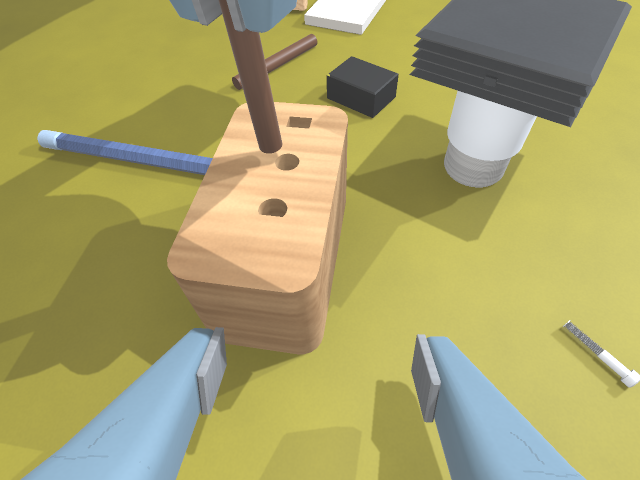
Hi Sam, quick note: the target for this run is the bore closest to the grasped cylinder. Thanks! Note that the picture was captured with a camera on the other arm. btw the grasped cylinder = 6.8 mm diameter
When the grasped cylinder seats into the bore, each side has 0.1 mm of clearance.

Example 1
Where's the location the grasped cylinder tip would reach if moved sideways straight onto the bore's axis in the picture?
[285, 150]
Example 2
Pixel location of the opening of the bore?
[287, 161]
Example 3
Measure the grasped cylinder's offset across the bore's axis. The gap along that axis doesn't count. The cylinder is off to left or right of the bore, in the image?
Left
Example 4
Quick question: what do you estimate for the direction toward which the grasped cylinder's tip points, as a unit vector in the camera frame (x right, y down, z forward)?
[0.08, 0.57, 0.82]
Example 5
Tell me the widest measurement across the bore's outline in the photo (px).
24
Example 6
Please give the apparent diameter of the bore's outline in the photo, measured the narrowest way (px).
17
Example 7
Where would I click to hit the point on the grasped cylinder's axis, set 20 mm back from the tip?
[256, 84]
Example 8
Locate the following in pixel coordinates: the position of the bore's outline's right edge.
[299, 160]
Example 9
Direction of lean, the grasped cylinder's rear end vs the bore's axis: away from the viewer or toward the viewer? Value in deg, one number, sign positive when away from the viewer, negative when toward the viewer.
-1
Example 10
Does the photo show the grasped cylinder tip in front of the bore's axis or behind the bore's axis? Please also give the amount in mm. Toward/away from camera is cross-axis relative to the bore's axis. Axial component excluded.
3 mm behind
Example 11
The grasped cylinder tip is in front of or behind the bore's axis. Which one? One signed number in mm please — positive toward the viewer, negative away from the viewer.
-3
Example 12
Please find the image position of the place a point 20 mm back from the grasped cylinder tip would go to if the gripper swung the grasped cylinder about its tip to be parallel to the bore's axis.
[260, 83]
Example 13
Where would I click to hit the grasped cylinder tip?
[270, 145]
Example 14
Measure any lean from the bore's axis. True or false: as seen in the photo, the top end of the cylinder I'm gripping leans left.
True
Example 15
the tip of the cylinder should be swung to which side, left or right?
left
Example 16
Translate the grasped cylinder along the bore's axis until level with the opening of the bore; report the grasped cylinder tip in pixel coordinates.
[272, 156]
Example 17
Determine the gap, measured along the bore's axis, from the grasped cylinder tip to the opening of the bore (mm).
4
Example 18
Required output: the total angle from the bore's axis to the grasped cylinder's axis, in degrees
3
